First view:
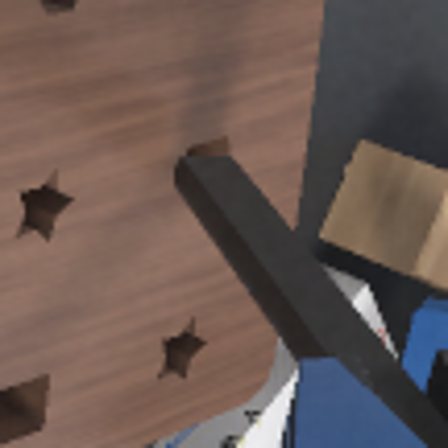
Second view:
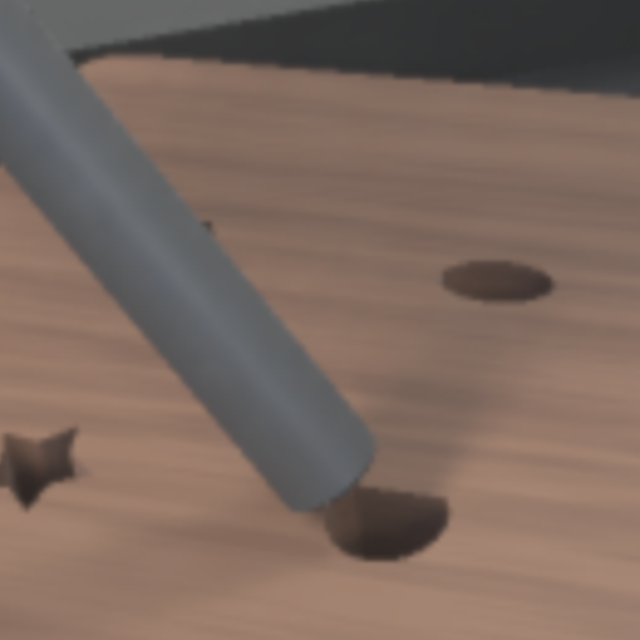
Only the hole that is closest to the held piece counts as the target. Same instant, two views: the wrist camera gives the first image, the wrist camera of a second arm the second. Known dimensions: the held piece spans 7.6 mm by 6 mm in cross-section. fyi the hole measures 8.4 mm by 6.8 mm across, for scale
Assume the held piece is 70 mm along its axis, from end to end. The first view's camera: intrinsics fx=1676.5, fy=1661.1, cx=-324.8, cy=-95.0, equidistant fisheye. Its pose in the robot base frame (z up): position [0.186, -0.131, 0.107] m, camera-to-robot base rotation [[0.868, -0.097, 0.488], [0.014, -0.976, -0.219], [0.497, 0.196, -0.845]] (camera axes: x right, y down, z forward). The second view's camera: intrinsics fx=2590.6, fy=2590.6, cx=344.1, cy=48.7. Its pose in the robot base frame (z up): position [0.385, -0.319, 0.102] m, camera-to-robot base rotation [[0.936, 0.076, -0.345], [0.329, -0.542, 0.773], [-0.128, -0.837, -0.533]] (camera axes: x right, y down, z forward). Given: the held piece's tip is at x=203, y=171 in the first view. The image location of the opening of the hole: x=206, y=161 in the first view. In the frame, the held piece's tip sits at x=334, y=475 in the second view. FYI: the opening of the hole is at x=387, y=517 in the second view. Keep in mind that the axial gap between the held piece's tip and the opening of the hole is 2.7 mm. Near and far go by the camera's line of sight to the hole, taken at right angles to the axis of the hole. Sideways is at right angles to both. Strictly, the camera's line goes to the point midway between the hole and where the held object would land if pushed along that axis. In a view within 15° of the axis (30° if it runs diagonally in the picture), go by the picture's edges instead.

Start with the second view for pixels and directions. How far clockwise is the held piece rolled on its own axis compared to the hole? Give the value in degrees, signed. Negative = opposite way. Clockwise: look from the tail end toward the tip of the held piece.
0.0
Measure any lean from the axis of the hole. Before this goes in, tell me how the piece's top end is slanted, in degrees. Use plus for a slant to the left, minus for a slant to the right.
+27.2°
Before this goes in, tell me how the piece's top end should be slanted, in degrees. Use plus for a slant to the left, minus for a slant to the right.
-27.2°
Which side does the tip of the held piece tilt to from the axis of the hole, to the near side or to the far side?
Near side
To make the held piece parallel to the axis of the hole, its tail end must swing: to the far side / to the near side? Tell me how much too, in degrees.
13.7° to the near side
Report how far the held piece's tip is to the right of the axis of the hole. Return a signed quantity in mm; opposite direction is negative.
-3
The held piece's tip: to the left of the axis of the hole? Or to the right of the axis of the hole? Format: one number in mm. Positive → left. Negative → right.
+3
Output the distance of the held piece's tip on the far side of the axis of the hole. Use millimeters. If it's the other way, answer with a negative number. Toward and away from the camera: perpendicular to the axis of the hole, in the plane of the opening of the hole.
+2
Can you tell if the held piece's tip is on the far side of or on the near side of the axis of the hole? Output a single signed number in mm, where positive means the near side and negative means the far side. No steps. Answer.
-2
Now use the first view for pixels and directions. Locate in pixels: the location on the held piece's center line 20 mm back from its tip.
x=256, y=240
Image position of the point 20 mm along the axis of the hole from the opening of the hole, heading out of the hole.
x=334, y=215
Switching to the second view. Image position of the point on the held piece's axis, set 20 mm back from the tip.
x=153, y=255
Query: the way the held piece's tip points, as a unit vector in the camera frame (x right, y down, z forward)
[0.58, 0.76, 0.29]
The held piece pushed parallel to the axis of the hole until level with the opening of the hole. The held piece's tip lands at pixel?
x=340, y=505
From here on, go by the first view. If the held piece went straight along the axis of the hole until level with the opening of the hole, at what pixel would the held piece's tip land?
x=186, y=164
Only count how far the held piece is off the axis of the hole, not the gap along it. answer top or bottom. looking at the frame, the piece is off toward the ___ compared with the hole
bottom
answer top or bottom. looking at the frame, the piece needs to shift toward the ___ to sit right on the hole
top
